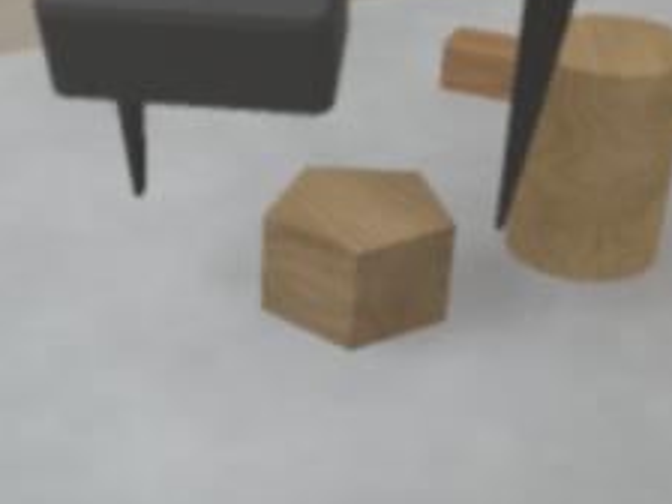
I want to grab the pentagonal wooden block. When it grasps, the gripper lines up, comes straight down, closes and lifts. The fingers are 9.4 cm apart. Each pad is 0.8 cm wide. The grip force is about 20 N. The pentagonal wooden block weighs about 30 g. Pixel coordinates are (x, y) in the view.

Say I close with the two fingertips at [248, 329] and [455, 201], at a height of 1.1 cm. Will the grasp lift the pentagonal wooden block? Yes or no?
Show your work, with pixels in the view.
Way in: clear.
The fingers overlap it by 1.9 cm from their tips.
Width at the pads: 4.7 cm
Once gripped, the pads press on it head-on.
Weight: about 30 g
Center of mass: [356, 252], 0.3 cm horizontally from the middle of where it's gripped
The pads can hold that.
Answer: Yes
